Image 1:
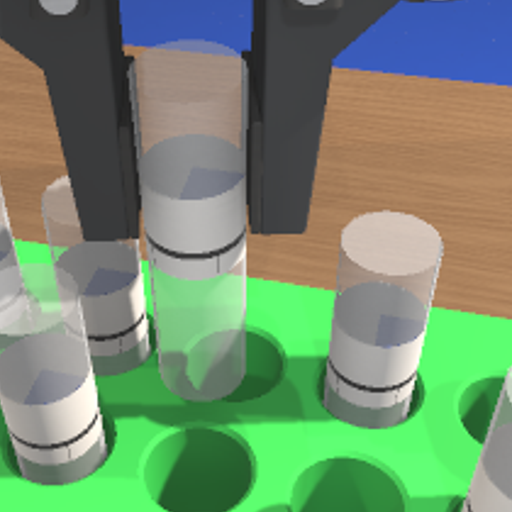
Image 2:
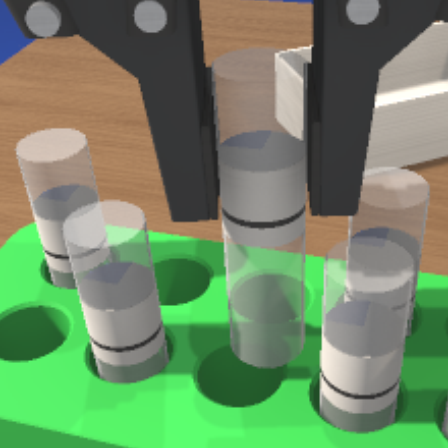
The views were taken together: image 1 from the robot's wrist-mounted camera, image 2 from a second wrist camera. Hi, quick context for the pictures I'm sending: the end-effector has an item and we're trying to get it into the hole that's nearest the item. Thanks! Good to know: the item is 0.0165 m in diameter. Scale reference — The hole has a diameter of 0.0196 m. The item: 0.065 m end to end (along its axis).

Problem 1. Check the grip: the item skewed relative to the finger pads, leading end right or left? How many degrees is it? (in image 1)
right, 1°
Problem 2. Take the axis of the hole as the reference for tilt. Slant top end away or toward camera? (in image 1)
away
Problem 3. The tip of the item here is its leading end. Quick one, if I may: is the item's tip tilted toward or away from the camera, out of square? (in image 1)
Away
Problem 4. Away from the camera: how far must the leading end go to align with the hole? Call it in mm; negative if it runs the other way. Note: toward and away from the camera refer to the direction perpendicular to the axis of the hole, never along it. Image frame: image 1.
+5.1
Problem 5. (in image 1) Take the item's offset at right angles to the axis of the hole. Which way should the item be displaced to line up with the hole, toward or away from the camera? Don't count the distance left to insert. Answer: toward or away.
away
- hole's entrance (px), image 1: (234, 360)
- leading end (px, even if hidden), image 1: (202, 370)
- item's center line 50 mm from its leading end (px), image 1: (192, 160)
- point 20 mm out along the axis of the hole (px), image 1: (233, 287)
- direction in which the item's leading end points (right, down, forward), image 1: [0.04, 0.69, 0.72]
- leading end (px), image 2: (267, 344)
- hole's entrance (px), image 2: (240, 370)
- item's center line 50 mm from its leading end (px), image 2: (261, 145)
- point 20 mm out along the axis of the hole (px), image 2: (235, 304)
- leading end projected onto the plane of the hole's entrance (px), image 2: (267, 354)
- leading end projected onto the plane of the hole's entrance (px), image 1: (203, 380)
